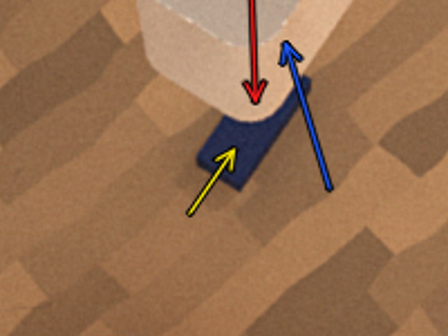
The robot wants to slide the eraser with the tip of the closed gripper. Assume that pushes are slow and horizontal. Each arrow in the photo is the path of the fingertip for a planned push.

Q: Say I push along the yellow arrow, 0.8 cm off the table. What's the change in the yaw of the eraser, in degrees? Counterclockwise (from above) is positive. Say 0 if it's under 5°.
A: 0
